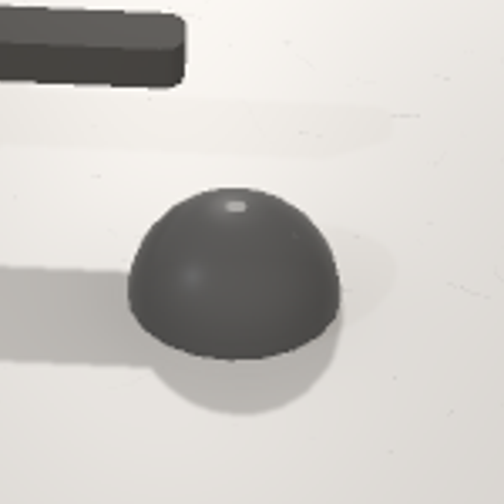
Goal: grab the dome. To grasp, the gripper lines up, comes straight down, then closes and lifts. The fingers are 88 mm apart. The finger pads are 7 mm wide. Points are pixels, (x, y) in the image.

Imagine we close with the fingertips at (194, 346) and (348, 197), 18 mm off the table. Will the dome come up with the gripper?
No.
